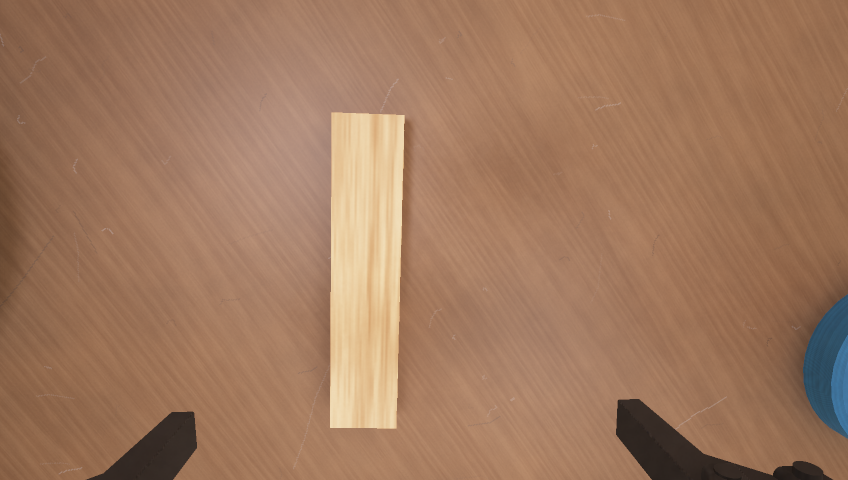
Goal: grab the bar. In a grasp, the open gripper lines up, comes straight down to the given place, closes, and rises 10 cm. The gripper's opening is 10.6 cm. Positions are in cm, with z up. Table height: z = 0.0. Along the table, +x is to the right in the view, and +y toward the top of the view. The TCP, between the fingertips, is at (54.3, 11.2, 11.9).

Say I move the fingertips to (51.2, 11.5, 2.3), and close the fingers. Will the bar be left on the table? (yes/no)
yes

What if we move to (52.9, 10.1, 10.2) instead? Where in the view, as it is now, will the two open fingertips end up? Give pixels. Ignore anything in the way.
(172, 433) and (539, 422)

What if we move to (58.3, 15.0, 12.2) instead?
(352, 283) and (793, 275)
